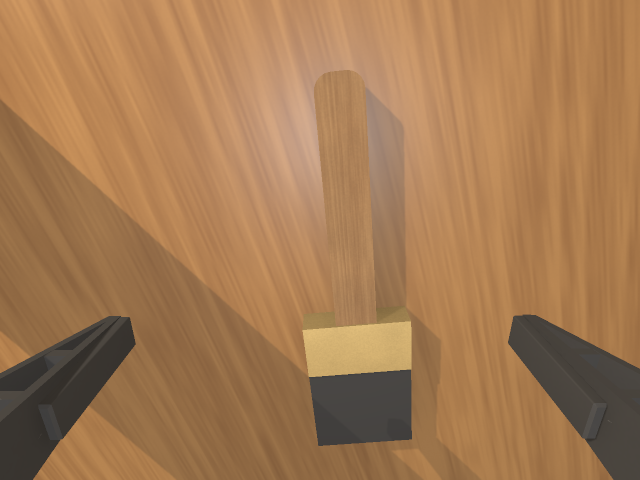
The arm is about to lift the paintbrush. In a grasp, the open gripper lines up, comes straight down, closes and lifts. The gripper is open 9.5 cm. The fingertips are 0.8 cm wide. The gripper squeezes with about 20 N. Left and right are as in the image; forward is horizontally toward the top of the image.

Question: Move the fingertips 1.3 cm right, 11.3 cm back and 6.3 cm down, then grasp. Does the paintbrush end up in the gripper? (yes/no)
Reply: no

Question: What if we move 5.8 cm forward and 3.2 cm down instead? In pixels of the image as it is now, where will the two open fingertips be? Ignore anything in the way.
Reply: (151, 88) and (492, 86)

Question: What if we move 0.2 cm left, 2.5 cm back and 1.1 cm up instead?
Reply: (120, 440) and (503, 439)

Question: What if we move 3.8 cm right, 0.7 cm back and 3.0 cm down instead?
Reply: (292, 296) and (573, 295)
